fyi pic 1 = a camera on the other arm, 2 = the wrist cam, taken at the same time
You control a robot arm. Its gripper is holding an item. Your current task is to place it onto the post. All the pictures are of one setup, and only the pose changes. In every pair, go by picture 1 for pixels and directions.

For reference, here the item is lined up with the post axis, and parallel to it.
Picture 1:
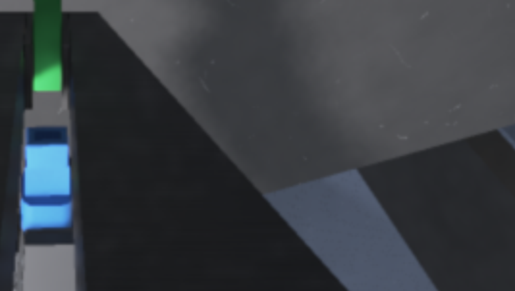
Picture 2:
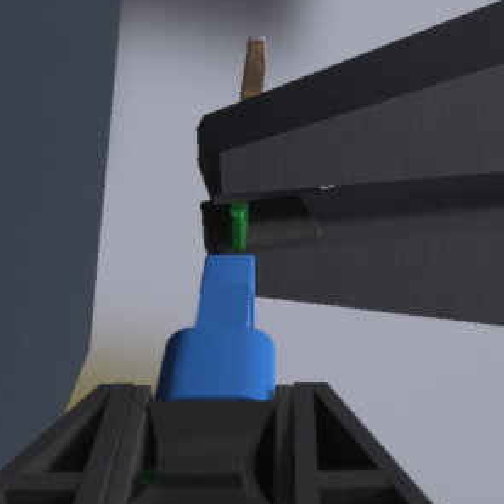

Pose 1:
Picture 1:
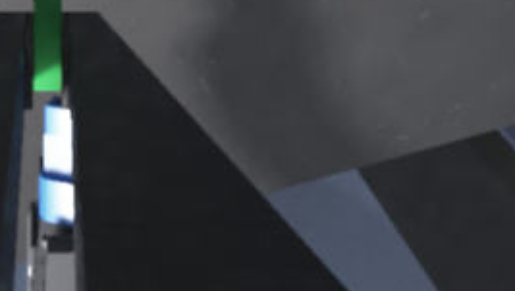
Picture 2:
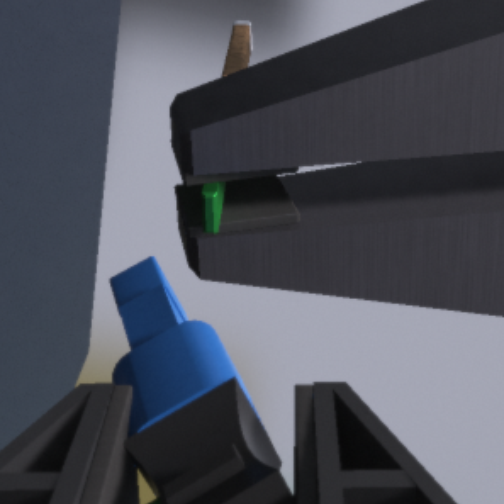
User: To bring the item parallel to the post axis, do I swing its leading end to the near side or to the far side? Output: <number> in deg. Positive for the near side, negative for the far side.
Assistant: 19

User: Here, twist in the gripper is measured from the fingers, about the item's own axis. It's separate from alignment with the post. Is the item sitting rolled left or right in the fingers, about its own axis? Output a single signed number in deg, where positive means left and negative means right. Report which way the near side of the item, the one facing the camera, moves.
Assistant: 22

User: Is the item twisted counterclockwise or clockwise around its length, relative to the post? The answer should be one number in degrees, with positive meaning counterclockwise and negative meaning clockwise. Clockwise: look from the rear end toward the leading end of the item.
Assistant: 22

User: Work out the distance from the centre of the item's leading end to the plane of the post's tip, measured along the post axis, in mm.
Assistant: 12.6

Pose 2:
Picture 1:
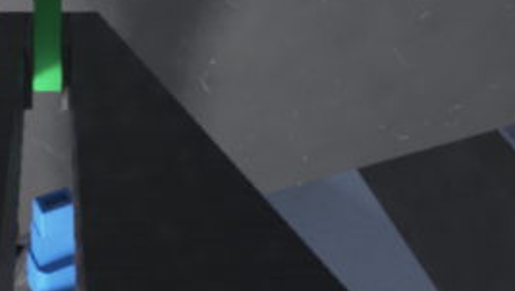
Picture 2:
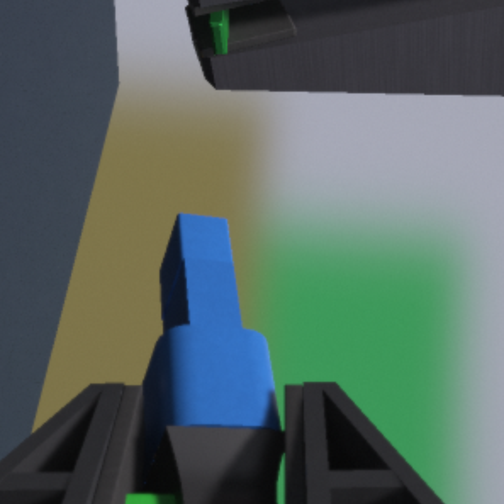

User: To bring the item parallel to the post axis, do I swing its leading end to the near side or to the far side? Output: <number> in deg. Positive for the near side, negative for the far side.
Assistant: 7

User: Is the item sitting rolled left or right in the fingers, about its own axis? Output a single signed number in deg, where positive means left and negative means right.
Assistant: -17

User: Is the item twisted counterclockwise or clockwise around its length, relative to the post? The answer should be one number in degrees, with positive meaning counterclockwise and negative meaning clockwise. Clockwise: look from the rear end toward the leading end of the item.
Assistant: -22

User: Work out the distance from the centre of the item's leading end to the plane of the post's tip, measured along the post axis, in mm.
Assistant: 44.0
